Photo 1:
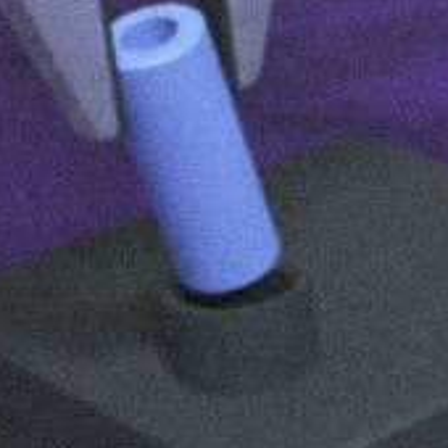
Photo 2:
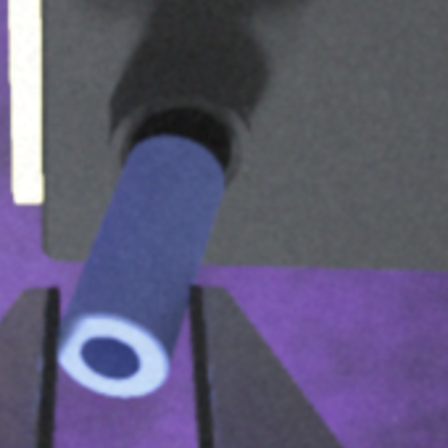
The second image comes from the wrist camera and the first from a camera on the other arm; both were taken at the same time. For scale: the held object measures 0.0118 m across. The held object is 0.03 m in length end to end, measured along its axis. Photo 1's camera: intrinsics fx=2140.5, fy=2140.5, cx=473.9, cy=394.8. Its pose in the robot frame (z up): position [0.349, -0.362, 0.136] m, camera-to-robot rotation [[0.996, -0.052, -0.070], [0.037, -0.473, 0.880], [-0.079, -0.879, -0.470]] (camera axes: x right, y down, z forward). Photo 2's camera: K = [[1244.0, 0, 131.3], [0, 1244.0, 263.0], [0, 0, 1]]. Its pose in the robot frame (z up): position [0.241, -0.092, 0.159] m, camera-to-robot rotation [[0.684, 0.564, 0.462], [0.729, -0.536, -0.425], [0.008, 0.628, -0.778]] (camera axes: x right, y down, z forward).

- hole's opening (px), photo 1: [235, 280]
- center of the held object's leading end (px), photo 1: [228, 257]
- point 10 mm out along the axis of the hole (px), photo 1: [223, 199]
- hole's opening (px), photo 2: [181, 156]
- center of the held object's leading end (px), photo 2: [174, 176]
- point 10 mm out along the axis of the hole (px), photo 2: [184, 206]
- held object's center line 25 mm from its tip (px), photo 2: [121, 325]
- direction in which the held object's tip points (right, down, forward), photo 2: [0.24, -0.66, 0.71]
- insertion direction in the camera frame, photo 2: [-0.01, -0.63, 0.78]
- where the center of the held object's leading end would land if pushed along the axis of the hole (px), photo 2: [173, 160]
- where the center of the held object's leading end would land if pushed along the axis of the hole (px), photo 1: [232, 284]
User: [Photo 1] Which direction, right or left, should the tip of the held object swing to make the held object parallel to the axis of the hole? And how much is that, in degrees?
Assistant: left, 9°
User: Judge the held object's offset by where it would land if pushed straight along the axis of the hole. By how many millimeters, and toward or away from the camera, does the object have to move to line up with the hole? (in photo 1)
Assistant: 1.0 mm away from the camera.
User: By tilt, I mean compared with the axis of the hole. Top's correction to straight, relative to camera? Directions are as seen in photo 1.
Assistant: 12° away from the camera.
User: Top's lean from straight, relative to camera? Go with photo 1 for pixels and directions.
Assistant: 12° toward the camera.
